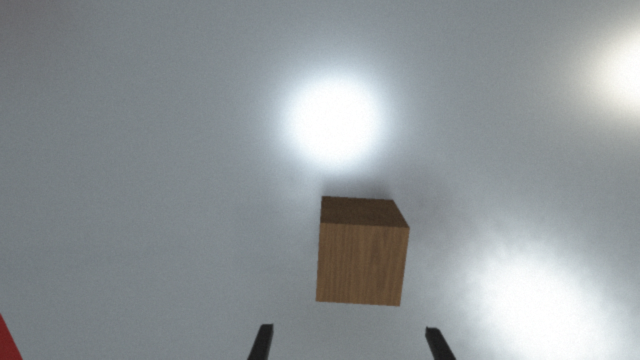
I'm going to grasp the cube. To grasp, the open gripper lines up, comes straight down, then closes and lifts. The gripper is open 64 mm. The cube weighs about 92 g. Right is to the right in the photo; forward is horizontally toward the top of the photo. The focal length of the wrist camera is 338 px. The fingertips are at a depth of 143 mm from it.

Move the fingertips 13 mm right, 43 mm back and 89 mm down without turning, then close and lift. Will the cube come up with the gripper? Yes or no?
No

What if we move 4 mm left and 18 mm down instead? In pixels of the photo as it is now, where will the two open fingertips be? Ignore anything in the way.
(270, 301) and (405, 304)

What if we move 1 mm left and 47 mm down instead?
(285, 270) and (400, 272)

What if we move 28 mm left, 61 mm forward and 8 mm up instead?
(187, 196) and (366, 198)

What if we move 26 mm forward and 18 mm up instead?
(263, 299) and (445, 303)

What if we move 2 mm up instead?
(272, 331) and (426, 335)

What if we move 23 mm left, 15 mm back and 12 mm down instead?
(231, 336) and (366, 339)
